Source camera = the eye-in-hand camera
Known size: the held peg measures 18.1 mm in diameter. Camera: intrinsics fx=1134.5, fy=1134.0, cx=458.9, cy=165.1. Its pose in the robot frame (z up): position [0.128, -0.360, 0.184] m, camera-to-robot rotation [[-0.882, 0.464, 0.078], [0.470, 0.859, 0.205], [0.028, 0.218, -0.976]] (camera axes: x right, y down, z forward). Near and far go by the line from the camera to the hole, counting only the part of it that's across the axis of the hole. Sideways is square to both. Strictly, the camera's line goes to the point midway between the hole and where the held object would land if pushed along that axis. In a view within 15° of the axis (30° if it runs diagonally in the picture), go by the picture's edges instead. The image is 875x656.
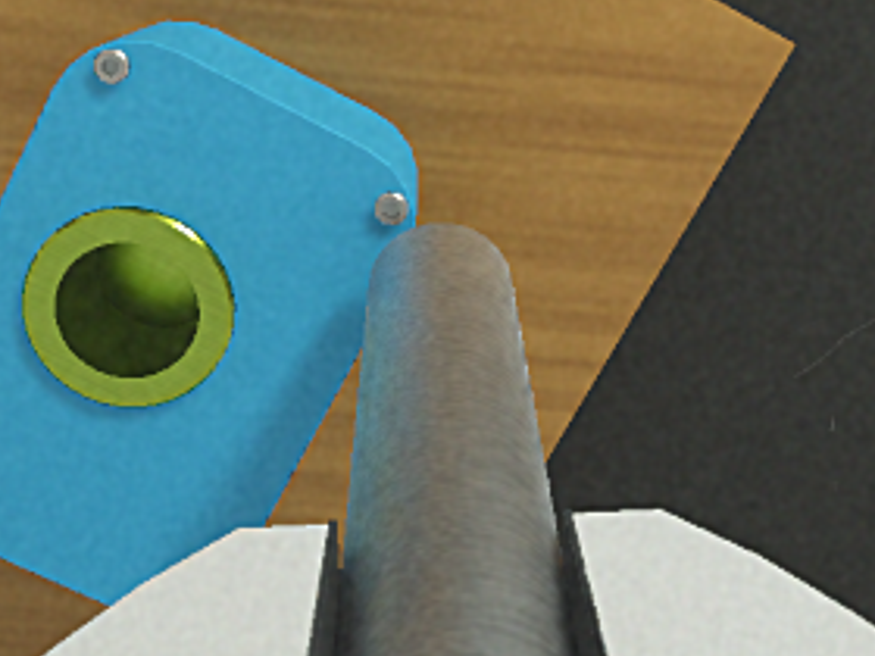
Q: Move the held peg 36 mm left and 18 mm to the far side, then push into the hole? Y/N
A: No. Swing the held peg's tail end 3 deg left and 6 deg to the near side, pivoting on its tip. Then make that move, and push it straight in.
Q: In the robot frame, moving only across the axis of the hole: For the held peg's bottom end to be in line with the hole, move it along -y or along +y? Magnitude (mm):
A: -y, 15 mm
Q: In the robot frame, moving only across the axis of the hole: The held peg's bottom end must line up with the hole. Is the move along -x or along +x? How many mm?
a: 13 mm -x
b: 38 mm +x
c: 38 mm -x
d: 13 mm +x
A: b
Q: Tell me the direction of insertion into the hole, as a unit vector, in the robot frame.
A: [0.00, 0.00, -1.00]
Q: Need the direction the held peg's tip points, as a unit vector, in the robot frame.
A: [-0.05, -0.11, -0.99]
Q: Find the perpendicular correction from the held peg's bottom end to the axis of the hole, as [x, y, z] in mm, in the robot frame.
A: [37.5, -15.4, 0.0]
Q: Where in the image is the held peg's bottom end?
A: (440, 289)
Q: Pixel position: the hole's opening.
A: (127, 311)
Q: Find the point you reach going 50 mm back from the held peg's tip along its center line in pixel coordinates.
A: (451, 550)
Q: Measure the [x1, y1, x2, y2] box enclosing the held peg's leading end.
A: [368, 223, 511, 352]
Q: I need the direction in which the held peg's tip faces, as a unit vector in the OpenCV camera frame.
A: [-0.03, -0.34, 0.94]
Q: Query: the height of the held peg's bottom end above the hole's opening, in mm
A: 4 mm
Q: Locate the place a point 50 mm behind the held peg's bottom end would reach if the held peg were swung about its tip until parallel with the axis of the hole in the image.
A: (447, 485)
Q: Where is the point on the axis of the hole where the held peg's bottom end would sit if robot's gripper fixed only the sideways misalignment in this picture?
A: (118, 322)
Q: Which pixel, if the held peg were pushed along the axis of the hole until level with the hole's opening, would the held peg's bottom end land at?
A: (440, 278)
